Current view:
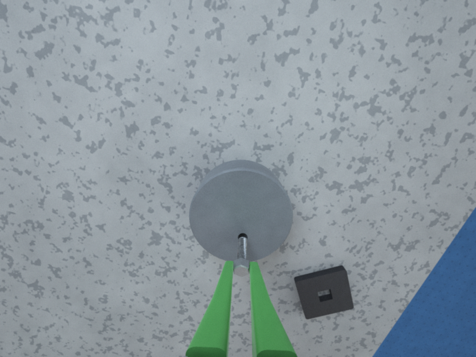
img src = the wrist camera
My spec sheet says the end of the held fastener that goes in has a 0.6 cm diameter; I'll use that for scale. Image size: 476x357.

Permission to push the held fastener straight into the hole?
Not yet. Swing the held fastener's back end 3° right and 12° towards the camera, pivoting on its tip. Then guide it straight in.
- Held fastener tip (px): (242, 239)
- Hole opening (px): (242, 237)
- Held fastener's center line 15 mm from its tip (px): (241, 257)
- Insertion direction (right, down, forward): [0.00, -0.29, 0.96]
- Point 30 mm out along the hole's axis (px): (243, 266)
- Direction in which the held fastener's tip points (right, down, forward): [0.05, -0.49, 0.87]
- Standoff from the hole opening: 2.9 mm
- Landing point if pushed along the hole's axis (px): (242, 237)
